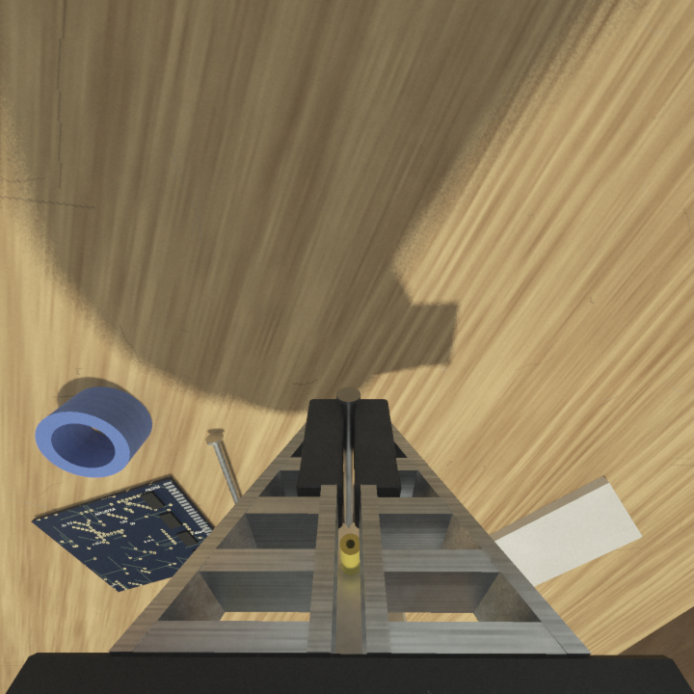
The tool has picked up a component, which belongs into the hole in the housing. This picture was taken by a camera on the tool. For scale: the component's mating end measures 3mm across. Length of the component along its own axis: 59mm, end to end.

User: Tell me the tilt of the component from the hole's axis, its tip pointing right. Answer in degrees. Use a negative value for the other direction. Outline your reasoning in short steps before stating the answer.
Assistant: Tip at [348, 527]
50 mm back along its center line: [348, 420]
If it were straight, that would be at [346, 415]
The difference has a component of 1.7 px right
At about 3.48 px/mm, that's 1.7 / 3.48 = 0.5 mm
Its tail end leans asin(0.5 / 50) = 1° that way, so its tip points left
Answer: -1
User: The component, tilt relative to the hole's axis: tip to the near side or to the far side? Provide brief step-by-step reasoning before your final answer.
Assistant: If it were straight, the component would be seen about 34° from end-on
It's seen about 32° from end-on
Its tail end leans 34 - 32 = 2° to the near side, so its tip points to the far side
Answer: Far side
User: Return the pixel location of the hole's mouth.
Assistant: [350, 543]
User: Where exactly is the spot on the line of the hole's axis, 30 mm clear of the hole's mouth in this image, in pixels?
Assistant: [349, 486]
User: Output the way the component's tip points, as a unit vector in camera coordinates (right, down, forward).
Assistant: [0.00, 0.89, 0.46]
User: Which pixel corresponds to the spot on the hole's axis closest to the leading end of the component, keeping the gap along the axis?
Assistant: [350, 528]
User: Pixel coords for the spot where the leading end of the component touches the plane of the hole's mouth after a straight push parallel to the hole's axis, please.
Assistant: [348, 543]
